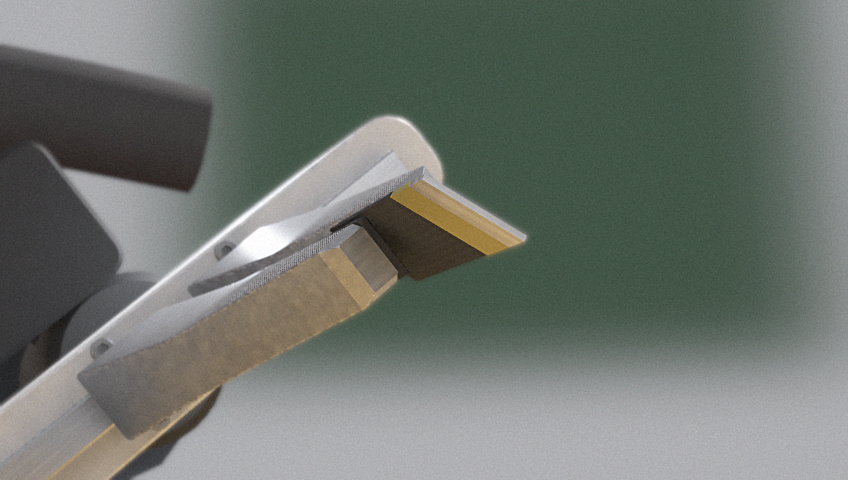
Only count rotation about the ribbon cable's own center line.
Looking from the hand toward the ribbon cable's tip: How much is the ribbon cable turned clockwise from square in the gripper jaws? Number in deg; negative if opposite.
+23

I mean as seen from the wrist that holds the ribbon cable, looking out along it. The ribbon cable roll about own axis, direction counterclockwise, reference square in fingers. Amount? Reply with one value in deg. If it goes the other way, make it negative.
-23
